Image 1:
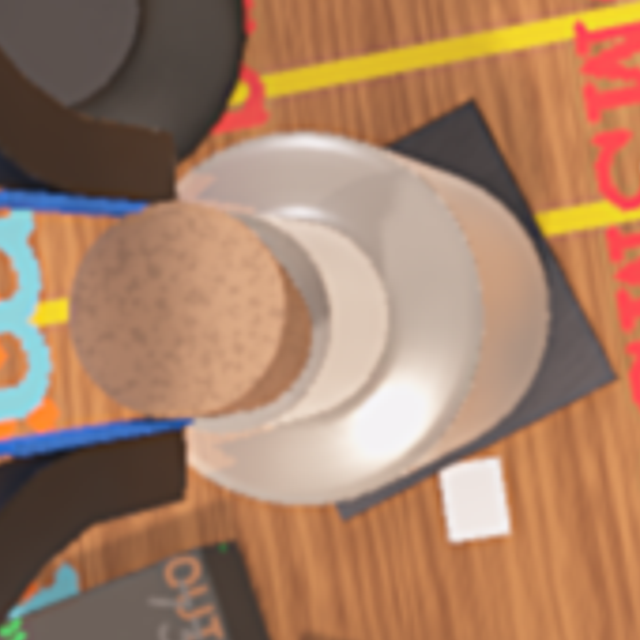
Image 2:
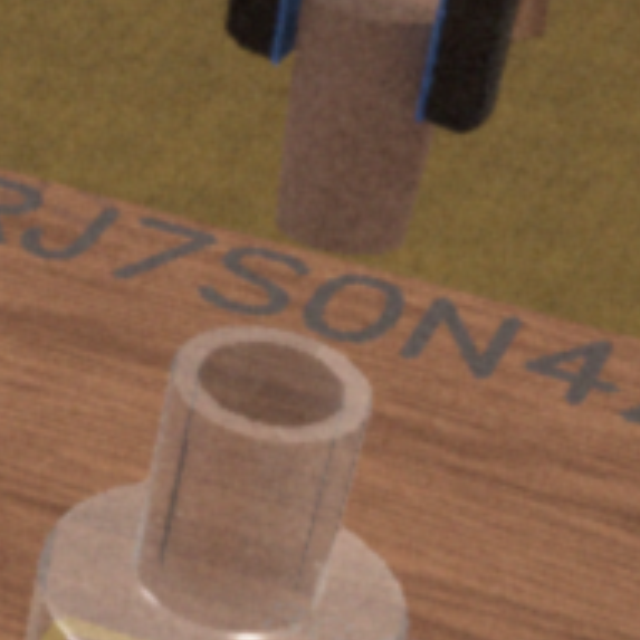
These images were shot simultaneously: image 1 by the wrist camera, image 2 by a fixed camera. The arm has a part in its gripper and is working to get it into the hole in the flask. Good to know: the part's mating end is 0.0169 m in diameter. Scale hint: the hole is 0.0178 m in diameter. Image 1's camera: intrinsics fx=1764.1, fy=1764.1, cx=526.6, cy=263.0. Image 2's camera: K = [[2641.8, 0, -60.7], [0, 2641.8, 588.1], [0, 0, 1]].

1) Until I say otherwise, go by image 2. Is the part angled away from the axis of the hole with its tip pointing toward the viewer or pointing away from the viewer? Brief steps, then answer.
If it were straight, the part would be seen about 61° from end-on
It's seen about 69° from end-on
Its rear end leans 69 - 61 = 8° away from the viewer, so its tip points toward the viewer
Final answer: Toward
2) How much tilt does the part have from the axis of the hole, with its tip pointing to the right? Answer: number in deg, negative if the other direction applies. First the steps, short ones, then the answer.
Tip at (340, 229)
20 mm back along its center line: (370, 64)
If it were straight, that would be at (377, 75)
The difference has a component of 8.5 px to the left
At about 8.97 px/mm, that's 8.5 / 8.97 = 0.9 mm
Its rear end leans asin(0.9 / 20) = 3° that way, so its tip points to the right
Final answer: +3
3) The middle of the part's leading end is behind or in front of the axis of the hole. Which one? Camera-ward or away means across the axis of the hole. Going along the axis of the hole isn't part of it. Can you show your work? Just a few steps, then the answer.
Image 2: tip at (340, 229), hole at (271, 382)
Image 1: tip at (235, 335), hole at (223, 322)
Let g be the gap along the axis, d the offset away from image 2's camera, and s the offset to the right in image 2
s ≈ 3.6 mm
In image 2 it looks 19.1 mm out along the axis: 0.84 g + 0.54 d = 19.1
In image 1 it looks -1.1 mm out along the axis: 0.3 g - 0.9 d - 0.32 s = -1.1
Solving: g = 18.8 mm, d = 6.2 mm
Final answer: Behind
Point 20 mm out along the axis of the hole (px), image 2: (305, 239)
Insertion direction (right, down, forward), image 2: [-0.11, 0.77, 0.62]
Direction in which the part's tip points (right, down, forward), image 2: [-0.10, 0.86, 0.50]
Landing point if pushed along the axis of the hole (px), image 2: (307, 362)
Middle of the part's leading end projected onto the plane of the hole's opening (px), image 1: (286, 331)
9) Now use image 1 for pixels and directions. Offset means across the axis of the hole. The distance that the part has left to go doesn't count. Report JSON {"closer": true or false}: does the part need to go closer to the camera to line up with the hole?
{"closer": false}
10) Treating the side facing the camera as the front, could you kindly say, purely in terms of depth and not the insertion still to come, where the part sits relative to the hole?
In front of it
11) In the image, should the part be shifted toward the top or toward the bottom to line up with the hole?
Toward the top
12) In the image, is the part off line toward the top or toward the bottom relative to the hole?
Toward the bottom
